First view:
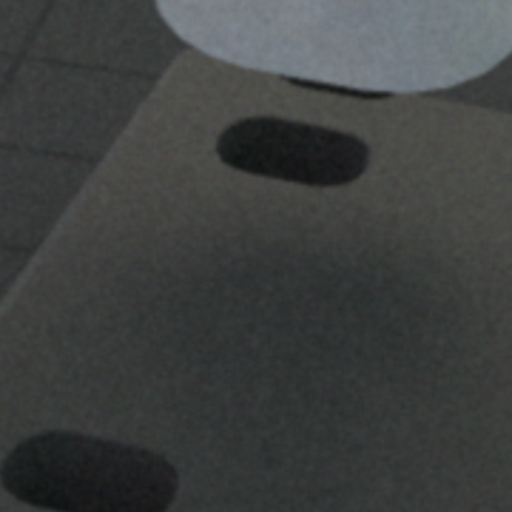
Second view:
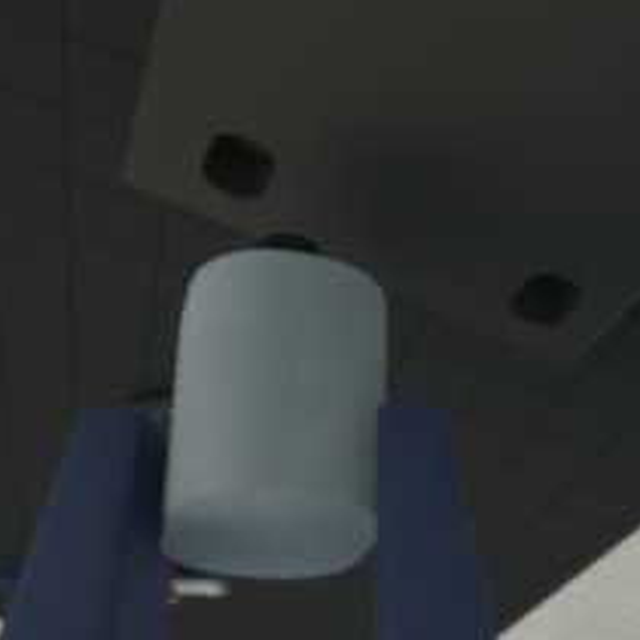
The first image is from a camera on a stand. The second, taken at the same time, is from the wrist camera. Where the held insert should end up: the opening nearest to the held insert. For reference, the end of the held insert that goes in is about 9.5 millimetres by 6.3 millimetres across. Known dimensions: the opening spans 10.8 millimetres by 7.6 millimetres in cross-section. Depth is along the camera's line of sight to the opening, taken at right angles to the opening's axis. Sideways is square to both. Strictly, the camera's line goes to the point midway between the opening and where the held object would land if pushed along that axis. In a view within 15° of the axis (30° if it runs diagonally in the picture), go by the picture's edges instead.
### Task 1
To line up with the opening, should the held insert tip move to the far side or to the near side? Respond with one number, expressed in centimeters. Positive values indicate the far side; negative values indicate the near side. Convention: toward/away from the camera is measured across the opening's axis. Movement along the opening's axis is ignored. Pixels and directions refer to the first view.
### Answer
+0.88
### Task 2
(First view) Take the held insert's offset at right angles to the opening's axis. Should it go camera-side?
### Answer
No.
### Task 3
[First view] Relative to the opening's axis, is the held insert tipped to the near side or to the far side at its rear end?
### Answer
Near side
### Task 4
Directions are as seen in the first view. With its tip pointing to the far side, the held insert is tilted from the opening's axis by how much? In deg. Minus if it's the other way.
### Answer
+12
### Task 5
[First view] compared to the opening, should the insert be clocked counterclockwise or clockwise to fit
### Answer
clockwise
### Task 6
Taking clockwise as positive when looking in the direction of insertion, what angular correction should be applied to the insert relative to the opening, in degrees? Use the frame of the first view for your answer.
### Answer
3°
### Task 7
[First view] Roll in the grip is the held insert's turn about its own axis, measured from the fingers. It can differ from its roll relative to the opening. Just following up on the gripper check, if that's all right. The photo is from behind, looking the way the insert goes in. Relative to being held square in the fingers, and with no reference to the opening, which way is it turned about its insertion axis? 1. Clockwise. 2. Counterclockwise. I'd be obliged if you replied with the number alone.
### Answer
1
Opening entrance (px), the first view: (293, 150)
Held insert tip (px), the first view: (344, 63)
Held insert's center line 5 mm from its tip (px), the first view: (345, 6)
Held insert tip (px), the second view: (285, 258)
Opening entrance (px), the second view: (238, 169)
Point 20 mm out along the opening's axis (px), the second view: (185, 311)
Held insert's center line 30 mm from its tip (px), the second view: (271, 522)
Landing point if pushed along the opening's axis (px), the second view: (315, 169)
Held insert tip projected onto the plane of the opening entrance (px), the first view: (334, 222)
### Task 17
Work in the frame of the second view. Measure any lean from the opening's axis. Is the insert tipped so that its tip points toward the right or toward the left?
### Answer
Its tip points toward the left.
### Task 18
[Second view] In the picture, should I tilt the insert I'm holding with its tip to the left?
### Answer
No
